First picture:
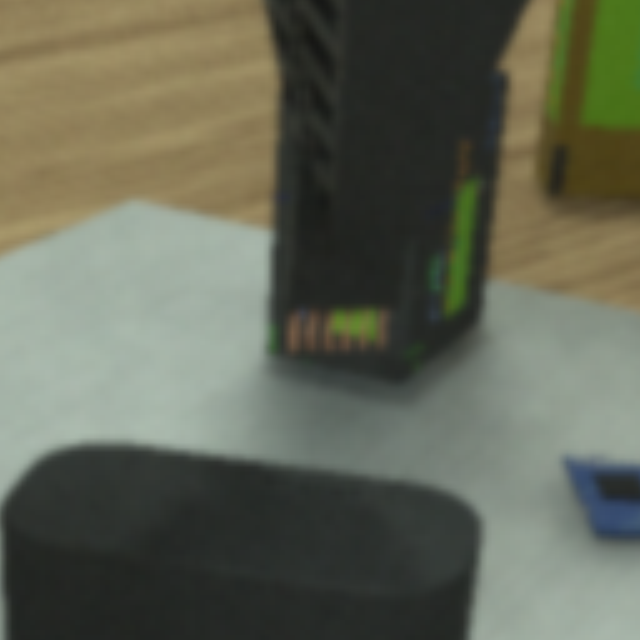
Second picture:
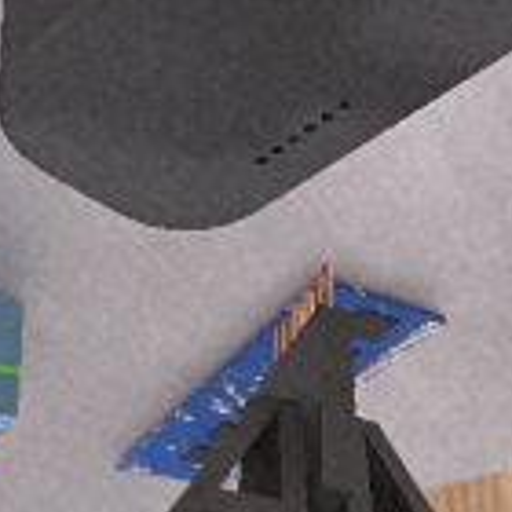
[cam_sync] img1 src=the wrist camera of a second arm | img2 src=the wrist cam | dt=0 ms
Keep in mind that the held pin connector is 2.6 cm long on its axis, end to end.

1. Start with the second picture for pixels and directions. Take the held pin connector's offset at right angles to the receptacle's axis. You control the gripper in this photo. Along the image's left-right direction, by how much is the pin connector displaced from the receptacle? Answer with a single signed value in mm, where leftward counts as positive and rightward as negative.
+2.0 mm
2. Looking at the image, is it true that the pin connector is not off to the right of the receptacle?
Yes
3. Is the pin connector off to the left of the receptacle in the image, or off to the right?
It's off to the left.
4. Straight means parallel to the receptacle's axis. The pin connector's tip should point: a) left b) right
a
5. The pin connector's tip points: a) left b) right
b
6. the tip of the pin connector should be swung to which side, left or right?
left
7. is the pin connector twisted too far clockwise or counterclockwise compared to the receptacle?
counterclockwise
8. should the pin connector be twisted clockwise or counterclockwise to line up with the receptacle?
clockwise
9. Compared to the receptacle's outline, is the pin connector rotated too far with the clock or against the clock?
against
